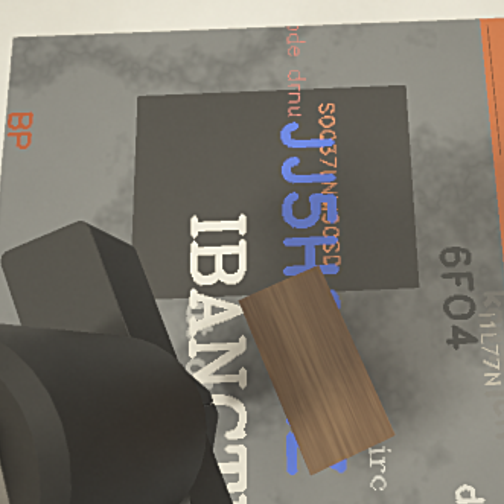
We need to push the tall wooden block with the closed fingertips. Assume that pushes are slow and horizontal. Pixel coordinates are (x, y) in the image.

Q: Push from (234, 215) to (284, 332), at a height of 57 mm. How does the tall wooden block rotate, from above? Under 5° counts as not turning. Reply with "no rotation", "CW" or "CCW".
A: CCW
